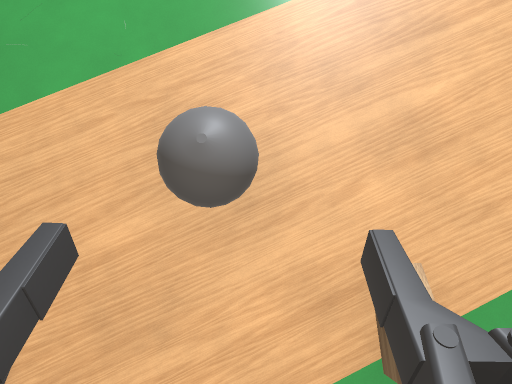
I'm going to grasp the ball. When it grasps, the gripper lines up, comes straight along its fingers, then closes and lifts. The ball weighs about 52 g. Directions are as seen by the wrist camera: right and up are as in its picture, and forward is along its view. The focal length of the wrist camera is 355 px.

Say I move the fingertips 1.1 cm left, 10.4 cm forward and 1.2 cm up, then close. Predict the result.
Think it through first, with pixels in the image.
Open fingertips: [146, 194] and [290, 197]
Their height above the table: 1.3 cm
Way in: clear.
The fingers overlap it by 1.7 cm from their tips.
They only catch its edge, so the first finger pushes it aside.
Answer: A finger catches its edge, and pushes it aside.
